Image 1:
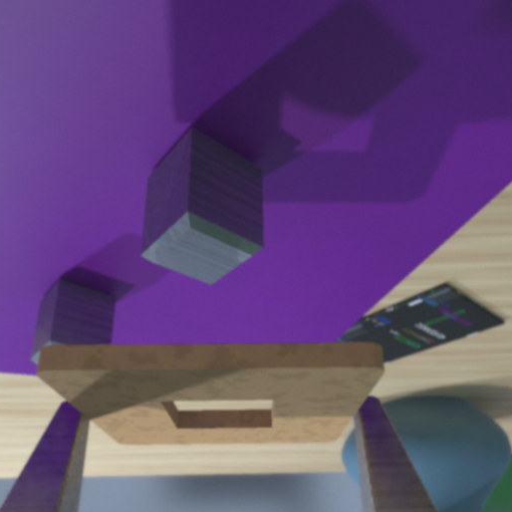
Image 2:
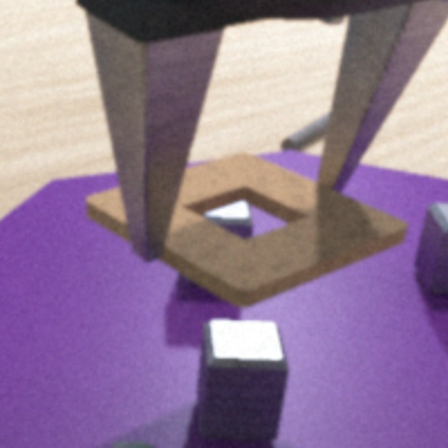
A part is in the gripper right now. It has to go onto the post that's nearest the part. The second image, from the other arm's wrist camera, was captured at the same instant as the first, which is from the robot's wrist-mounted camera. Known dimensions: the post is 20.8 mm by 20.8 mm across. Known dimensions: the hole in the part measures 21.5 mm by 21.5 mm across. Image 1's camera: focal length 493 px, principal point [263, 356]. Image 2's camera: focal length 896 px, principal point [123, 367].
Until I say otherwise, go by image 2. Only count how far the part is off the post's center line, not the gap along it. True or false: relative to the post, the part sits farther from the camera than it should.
False

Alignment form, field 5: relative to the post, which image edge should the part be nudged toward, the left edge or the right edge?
Right edge

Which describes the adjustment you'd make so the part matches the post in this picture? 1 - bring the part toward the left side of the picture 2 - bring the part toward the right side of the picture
2
